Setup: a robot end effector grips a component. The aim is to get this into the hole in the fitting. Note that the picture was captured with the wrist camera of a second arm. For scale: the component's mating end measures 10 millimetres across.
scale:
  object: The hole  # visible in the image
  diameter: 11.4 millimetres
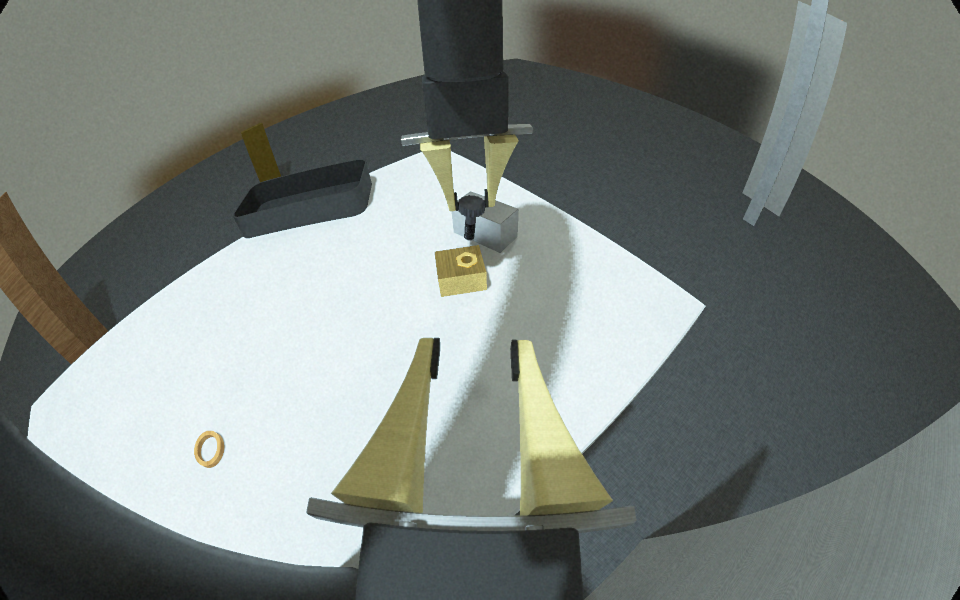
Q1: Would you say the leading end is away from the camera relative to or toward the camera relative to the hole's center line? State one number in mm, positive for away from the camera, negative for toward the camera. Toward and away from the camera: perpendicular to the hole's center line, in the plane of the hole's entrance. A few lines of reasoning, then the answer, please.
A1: Leading end at [469, 237], hole at [466, 259]
Gap along the axis ≈ 25.4 mm
Pushed straight in, it lands at [470, 257]
Its miss has a component of 1.5 px away from the camera
Scale that way ≈ 0.67 px/mm
Offset = 1.5 / 0.67 = 2.2 mm
Final answer: 2.2

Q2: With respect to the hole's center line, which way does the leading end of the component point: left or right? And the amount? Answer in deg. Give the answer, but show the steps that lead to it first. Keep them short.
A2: Leading end at [469, 237]
30 mm back along its center line: [471, 211]
If it were straight, that would be at [467, 211]
The difference has a component of 3.9 px right
At about 1.13 px/mm, that's 3.9 / 1.13 = 3.5 mm
Its upper end leans asin(3.5 / 30) = 7° that way, so its leading end points left
Final answer: Left, 7°

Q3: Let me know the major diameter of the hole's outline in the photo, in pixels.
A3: 11 px

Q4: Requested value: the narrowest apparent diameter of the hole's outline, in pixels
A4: 8 px

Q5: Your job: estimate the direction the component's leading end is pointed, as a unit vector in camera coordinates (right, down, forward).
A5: [-0.08, 0.65, 0.76]

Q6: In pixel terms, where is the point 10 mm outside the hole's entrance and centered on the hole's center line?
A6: [466, 251]

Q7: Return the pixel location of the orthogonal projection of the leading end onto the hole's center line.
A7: [465, 239]

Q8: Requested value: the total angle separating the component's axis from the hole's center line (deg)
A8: 7°
